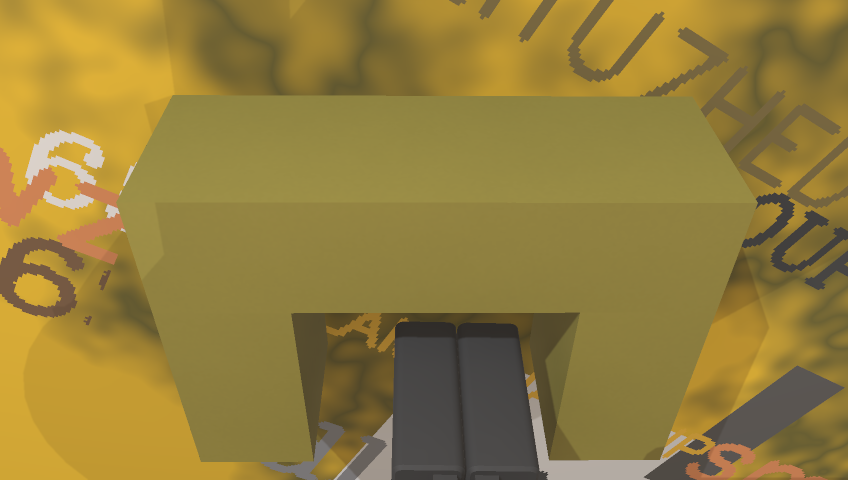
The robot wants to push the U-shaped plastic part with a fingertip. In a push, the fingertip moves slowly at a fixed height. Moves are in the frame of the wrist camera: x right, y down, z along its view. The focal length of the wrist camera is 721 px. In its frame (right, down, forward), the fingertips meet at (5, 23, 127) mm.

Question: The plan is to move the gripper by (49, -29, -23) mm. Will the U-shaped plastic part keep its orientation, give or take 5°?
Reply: No
